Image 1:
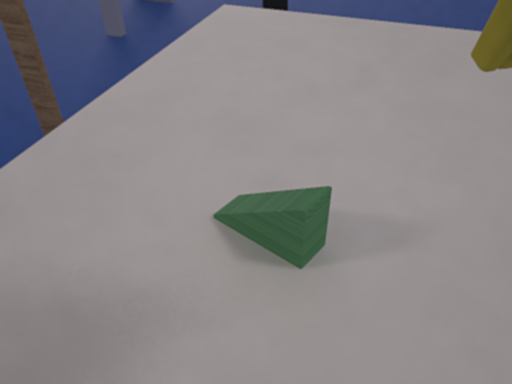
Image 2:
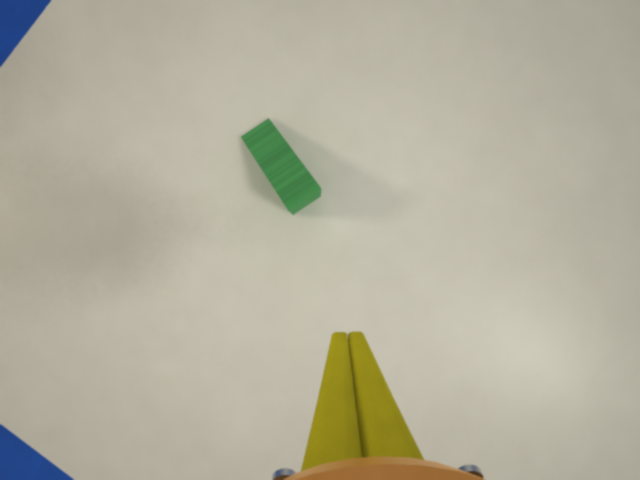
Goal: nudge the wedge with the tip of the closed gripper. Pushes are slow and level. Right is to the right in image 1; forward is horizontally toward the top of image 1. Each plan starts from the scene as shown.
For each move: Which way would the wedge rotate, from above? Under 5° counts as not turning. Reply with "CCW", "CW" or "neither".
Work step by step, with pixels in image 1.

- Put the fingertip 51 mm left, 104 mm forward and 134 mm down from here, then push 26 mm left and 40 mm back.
Center of mass: (280, 219)
Path: (283, 192) to (242, 235)
Looking along the push, its line passes 17 mm right of the center of mass.
Pushing on the right turns it counterclockwise.
Answer: CCW

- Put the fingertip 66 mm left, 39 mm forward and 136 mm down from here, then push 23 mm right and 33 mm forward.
Center of mass: (280, 219)
Path: (261, 270) to (299, 227)
Looking along the push, its line passes 7 mm right of the center of mass.
Pushing on the right turns it counterclockwise.
Answer: CCW

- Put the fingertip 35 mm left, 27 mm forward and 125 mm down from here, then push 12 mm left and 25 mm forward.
Center of mass: (280, 219)
Path: (321, 273) to (295, 239)
The line of the push goes through the center of mass.
That leaves almost no lever to turn it.
Answer: neither

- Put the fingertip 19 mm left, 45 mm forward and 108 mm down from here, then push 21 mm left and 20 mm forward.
Center of mass: (280, 219)
Path: (351, 224) to (307, 200)
Looking along the push, its line passes 8 mm right of the center of mass.
Pushing on the right turns it counterclockwise.
Answer: CCW
